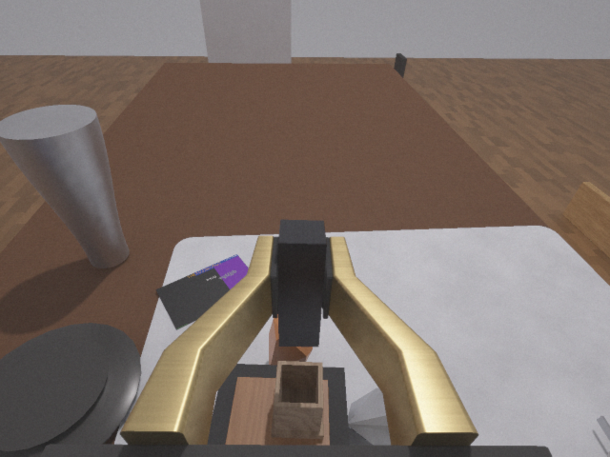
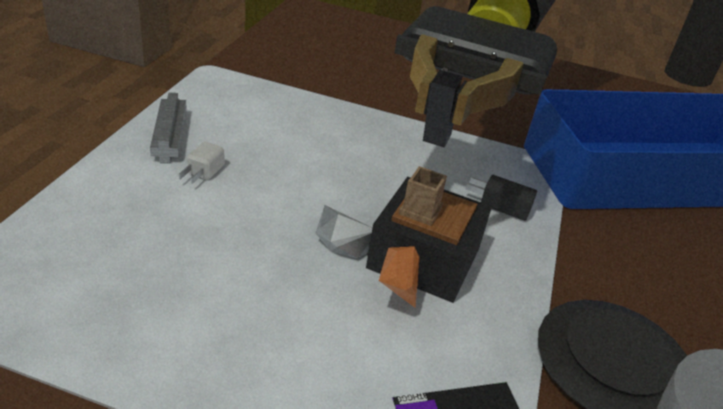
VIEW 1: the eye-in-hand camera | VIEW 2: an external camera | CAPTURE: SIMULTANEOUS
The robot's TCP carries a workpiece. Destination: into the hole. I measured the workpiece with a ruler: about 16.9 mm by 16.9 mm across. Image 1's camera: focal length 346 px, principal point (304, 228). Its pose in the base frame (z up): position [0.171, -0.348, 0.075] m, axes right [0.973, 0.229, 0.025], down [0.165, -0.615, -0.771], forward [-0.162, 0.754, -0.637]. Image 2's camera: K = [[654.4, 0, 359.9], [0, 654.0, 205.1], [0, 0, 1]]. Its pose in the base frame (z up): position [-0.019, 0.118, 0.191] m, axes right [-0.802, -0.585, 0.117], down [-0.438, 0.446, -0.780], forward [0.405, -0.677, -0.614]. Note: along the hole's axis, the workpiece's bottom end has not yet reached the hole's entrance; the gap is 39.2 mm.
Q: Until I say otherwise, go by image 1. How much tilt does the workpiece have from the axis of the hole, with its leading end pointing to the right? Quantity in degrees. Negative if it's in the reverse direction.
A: -0.4
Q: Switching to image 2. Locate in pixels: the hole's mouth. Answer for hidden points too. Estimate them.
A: (428, 178)
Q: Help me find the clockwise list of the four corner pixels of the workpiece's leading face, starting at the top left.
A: (429, 127), (451, 134), (444, 148), (422, 141)
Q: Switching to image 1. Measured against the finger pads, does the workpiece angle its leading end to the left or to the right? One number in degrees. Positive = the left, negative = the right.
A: 0.6
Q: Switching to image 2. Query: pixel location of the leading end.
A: (437, 137)
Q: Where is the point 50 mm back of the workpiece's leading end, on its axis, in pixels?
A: (446, 81)
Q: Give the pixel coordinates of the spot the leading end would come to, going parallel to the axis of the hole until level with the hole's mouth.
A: (427, 180)
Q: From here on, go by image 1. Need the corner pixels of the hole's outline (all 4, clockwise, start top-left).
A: (281, 364), (318, 365), (318, 403), (278, 402)
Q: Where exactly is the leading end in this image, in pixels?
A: (298, 331)
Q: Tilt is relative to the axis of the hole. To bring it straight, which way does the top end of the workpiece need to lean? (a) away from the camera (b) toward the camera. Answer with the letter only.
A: b
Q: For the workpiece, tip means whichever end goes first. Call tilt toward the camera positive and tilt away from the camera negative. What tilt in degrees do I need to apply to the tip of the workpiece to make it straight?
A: -9.4°
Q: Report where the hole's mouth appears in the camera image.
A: (299, 383)
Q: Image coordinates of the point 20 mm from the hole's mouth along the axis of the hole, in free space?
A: (299, 362)
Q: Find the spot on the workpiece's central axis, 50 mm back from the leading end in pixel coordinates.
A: (302, 235)
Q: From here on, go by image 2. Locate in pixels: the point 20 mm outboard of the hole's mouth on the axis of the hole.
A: (432, 156)
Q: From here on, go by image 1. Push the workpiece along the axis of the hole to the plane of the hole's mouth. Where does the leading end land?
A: (297, 376)
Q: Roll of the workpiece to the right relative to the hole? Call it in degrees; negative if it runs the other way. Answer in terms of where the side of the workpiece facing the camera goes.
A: 1.7
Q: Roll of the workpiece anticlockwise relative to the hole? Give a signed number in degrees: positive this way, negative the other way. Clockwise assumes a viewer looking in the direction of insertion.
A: 1.7
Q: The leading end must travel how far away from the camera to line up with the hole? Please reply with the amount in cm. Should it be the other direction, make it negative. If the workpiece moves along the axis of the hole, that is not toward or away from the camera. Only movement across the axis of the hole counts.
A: -0.37
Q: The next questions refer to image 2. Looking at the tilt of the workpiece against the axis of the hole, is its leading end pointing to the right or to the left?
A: right
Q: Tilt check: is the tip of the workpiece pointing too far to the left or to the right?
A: right
